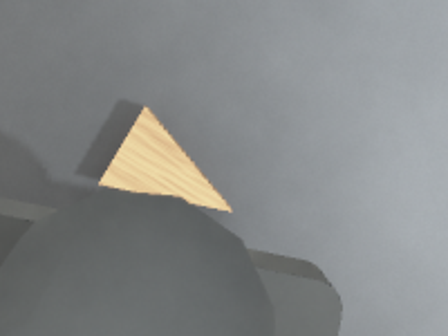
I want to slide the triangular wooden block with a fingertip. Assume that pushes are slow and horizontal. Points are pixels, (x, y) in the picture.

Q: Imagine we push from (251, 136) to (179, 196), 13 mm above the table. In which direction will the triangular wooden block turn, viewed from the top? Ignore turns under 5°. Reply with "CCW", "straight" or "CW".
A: CW
